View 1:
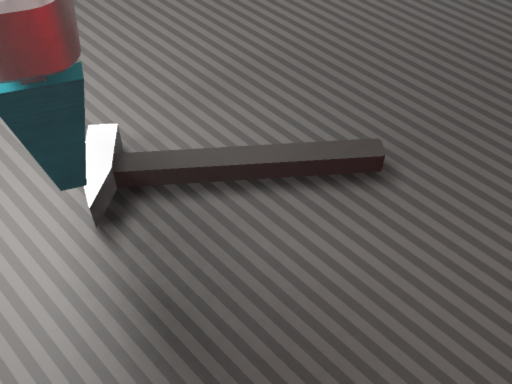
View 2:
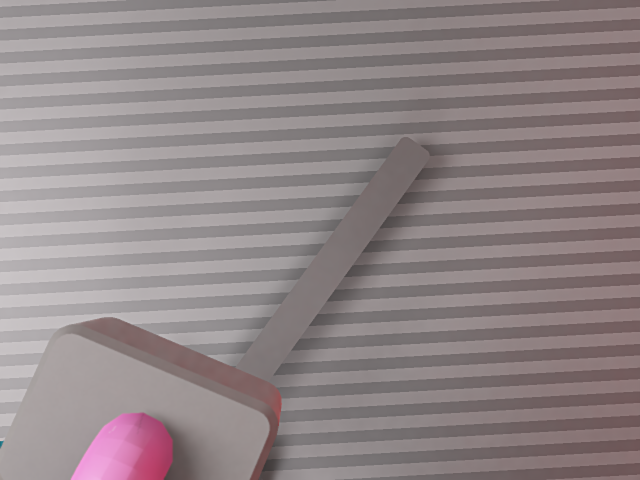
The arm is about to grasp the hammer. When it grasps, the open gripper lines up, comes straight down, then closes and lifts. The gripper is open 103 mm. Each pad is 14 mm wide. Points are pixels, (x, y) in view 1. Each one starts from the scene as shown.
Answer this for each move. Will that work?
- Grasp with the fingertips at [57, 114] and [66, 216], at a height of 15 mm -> No.
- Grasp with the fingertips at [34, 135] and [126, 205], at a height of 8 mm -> Yes.
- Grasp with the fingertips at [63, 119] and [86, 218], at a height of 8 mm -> No.
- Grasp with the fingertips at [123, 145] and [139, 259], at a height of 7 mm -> No.
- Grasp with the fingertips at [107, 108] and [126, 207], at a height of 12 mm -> Yes.
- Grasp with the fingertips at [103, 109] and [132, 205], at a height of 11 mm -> Yes.
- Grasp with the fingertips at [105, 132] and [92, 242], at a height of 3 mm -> Yes.
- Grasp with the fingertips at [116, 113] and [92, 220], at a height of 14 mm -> Yes.
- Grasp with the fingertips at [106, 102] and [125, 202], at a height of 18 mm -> No.
